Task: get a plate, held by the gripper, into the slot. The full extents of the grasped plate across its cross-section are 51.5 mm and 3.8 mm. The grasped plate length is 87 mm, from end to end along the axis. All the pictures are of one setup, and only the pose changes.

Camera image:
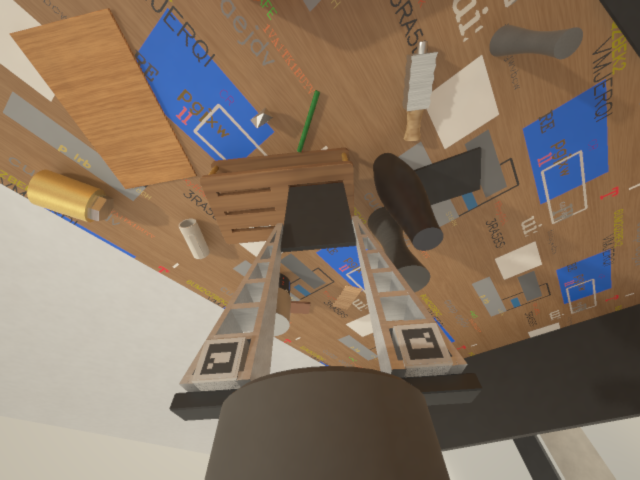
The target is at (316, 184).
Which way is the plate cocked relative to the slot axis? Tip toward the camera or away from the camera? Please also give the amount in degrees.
0°

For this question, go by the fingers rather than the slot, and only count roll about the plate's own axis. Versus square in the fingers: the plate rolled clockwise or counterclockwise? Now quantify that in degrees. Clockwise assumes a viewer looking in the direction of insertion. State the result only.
0°

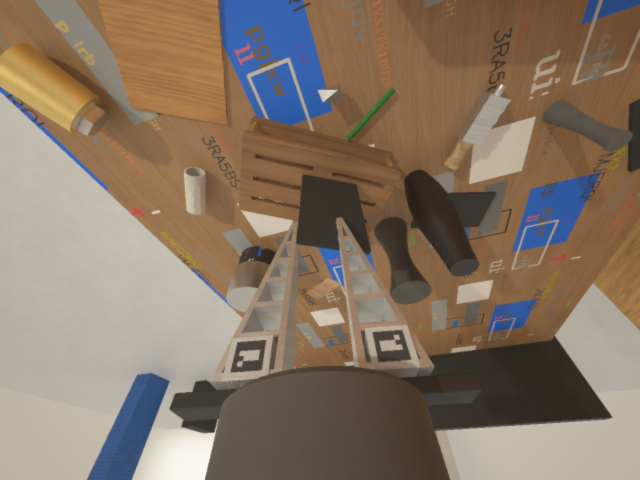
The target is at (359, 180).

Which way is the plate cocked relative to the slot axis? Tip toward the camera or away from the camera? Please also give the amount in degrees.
0°

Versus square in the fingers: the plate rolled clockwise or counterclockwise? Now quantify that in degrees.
Clockwise, 17°

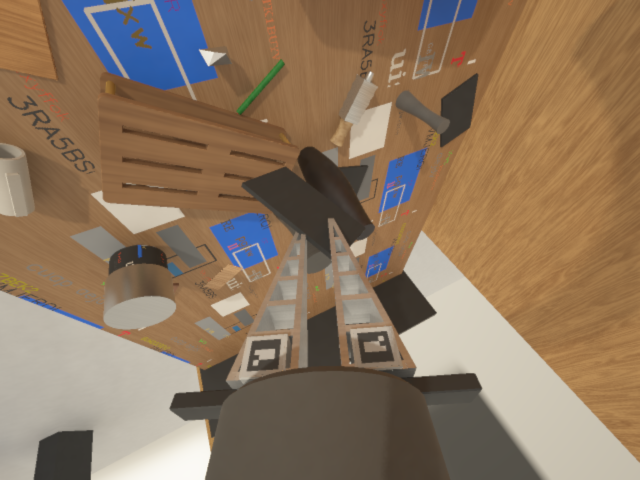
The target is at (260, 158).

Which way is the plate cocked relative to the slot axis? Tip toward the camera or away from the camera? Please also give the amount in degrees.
Toward, 23°

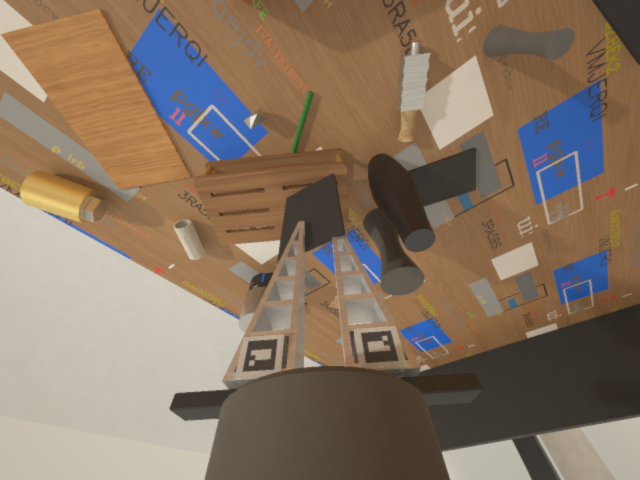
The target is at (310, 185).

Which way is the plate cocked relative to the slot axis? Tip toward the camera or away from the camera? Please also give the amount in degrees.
0°

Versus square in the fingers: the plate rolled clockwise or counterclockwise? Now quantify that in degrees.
Counterclockwise, 24°

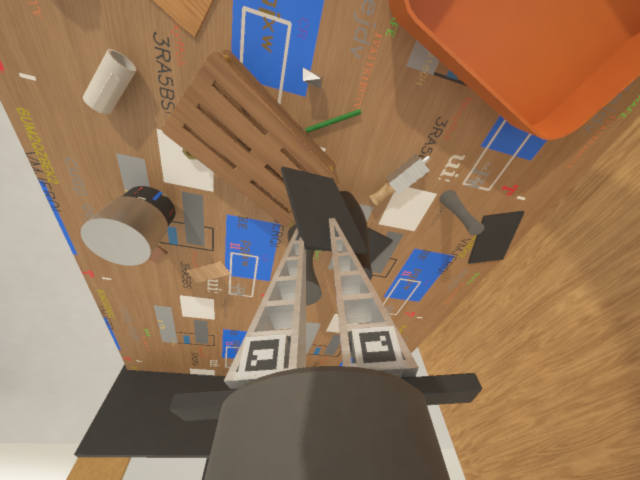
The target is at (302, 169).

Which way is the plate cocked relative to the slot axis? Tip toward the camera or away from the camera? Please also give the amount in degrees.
Toward, 12°

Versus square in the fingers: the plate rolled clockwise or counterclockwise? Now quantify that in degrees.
Clockwise, 31°

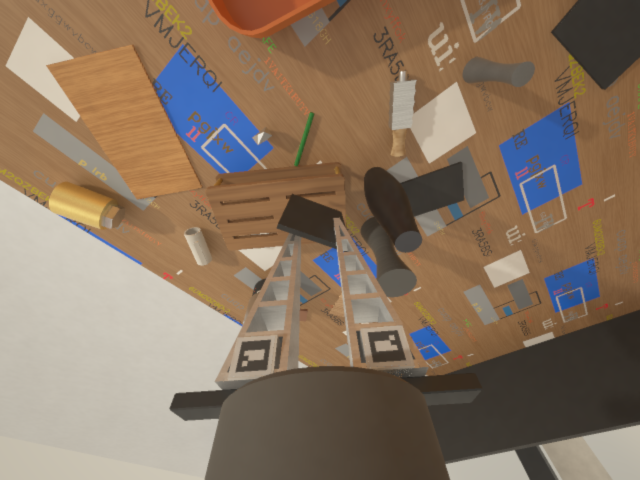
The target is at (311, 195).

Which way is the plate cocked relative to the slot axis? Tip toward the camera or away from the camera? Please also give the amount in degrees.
Away, 13°

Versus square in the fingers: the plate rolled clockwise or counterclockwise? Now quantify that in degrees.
Clockwise, 26°

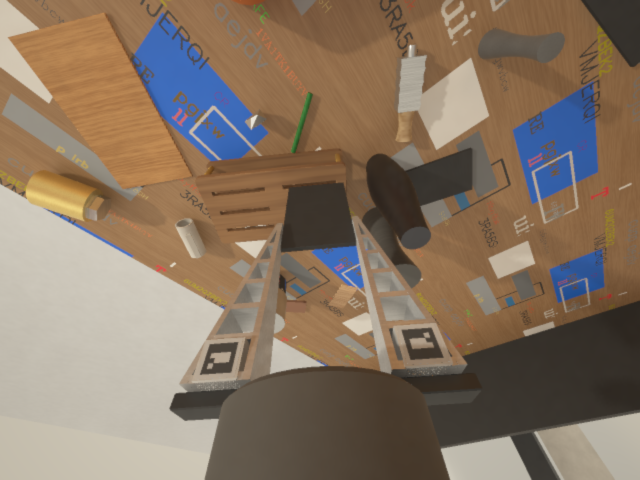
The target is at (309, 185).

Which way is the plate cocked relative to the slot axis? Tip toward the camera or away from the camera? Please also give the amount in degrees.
0°

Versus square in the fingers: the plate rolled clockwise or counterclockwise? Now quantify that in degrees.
0°

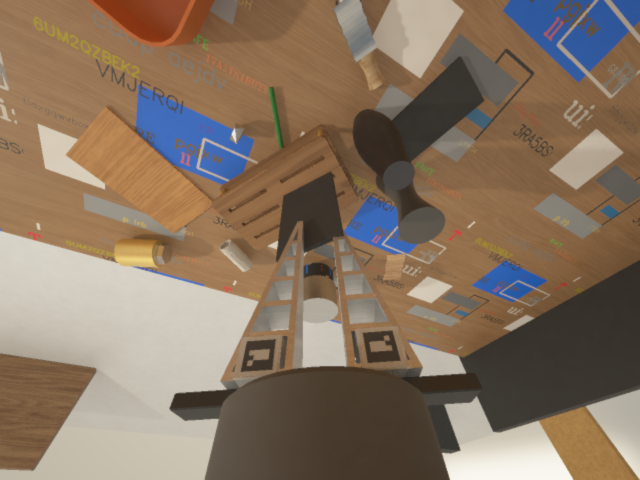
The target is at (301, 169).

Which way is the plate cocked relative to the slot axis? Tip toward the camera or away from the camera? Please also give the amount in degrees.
Toward, 2°

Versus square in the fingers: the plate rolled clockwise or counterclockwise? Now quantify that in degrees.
Counterclockwise, 23°
